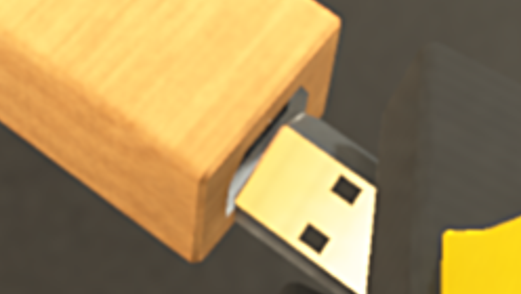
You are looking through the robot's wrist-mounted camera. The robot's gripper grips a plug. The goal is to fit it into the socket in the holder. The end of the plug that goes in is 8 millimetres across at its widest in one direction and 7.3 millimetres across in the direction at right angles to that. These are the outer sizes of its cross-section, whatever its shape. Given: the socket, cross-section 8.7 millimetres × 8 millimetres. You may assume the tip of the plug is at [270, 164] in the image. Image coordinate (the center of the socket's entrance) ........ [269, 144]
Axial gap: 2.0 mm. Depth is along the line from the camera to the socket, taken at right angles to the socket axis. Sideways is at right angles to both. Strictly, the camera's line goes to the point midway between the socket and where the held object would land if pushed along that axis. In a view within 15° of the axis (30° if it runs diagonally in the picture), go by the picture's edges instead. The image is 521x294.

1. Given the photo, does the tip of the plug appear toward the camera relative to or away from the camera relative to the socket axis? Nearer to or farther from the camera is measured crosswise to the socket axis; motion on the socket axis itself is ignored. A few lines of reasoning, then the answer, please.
Tip at [270, 164], socket at [269, 144]
Gap along the axis ≈ 2.0 mm
Pushed straight in, it lands at [245, 147]
Its miss has a component of 17.4 px toward the camera
Scale that way ≈ 3.3 px/mm
Offset = 17.4 / 3.3 = 5.3 mm
Answer: Toward
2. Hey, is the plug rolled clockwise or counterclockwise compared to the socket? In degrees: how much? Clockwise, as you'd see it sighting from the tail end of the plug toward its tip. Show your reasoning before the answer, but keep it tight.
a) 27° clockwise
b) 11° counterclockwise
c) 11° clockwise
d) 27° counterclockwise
Across its tip, its midline runs from [234, 217] to [305, 112]
Matched to the socket, that would run from [231, 211] to [307, 120]
So it's rolled about 27° counterclockwise
Answer: d
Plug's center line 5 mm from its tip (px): [332, 209]
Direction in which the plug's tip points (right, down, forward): [-0.82, -0.51, 0.25]
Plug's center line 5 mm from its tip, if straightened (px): [332, 209]
